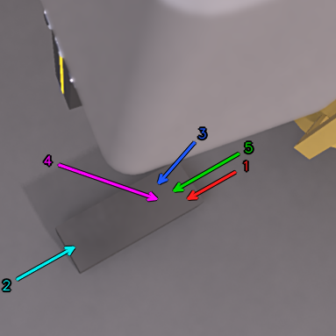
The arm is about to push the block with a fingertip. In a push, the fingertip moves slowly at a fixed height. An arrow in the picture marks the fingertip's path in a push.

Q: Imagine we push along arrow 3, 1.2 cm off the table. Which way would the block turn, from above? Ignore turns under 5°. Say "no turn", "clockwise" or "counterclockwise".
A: no turn
